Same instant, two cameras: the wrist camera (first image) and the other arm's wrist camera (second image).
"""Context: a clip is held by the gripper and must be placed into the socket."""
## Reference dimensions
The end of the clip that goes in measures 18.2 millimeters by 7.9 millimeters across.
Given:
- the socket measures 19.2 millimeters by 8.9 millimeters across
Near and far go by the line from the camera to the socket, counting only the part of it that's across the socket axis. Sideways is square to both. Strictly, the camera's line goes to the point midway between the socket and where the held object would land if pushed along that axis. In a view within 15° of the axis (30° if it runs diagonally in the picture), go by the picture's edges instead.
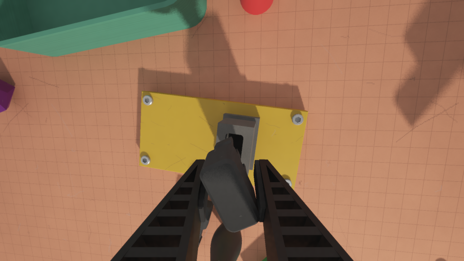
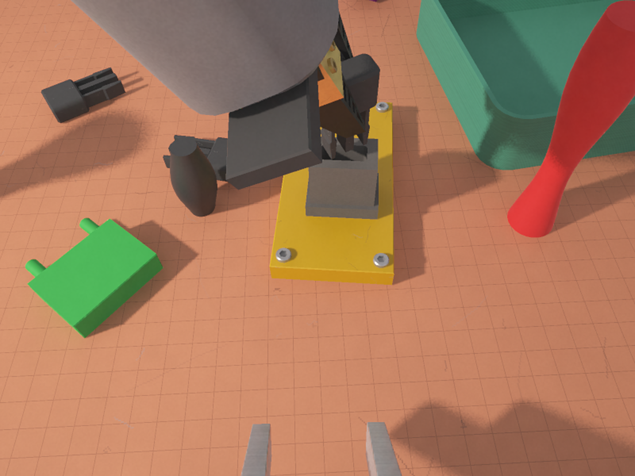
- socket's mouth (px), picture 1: x=232, y=152
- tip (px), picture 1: x=231, y=155
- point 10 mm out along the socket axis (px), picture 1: x=229, y=158
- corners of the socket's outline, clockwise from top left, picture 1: x=225, y=132, x=243, y=135, x=239, y=172, x=221, y=169
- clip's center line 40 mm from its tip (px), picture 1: x=230, y=198
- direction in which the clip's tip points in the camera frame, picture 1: [0.00, -0.19, 0.98]
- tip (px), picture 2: x=344, y=144
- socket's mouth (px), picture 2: x=344, y=152
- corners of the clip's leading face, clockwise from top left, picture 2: x=322, y=145, x=357, y=129, x=367, y=143, x=331, y=159
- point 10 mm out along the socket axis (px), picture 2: x=344, y=134
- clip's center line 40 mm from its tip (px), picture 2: x=346, y=72
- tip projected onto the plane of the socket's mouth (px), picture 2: x=344, y=152
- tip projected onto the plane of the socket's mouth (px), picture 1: x=232, y=152

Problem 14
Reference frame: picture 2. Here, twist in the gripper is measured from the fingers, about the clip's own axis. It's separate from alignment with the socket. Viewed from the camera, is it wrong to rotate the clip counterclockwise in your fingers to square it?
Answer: Yes

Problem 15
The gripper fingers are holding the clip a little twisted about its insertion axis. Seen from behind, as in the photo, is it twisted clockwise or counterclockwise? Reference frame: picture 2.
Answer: Counterclockwise

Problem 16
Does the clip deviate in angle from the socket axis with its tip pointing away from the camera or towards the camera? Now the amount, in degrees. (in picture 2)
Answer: away, 8.7 degrees

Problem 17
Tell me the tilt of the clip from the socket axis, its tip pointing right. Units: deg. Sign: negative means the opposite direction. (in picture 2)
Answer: 0.4

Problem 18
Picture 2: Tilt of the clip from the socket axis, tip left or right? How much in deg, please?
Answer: right, 0.4 degrees

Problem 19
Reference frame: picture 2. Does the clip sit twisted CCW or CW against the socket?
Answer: It sits twisted 30.9° CCW.

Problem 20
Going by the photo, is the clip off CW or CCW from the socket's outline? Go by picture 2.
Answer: It's off 30.9° CCW.

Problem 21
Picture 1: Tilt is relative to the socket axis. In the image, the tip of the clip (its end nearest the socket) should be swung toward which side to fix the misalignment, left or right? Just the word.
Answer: right

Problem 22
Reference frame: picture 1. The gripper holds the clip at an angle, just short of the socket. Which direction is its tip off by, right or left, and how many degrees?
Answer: Left, 8.3 degrees

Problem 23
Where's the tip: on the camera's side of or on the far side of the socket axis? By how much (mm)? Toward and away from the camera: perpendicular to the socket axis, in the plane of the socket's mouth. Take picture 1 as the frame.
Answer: camera's side, 0.2 mm
